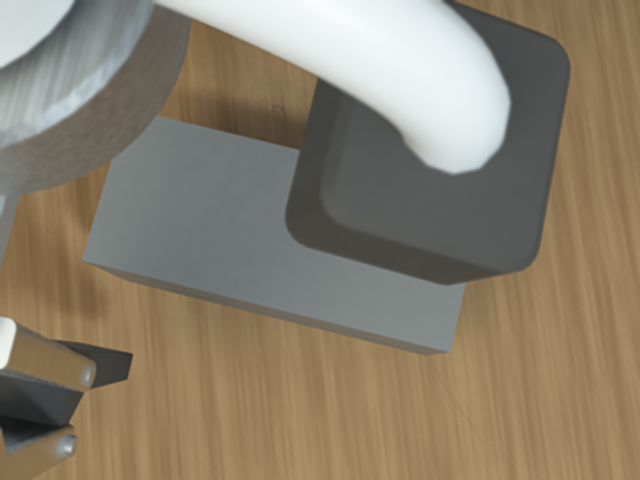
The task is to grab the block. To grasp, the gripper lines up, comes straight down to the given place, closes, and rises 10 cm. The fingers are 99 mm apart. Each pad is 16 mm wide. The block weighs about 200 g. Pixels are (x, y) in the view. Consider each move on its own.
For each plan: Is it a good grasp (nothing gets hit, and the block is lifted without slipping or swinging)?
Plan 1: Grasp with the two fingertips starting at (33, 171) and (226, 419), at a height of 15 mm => No.
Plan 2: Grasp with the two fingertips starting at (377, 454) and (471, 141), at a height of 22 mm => Yes.
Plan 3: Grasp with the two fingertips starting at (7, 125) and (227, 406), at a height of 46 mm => No.
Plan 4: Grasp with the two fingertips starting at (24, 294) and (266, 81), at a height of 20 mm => No.
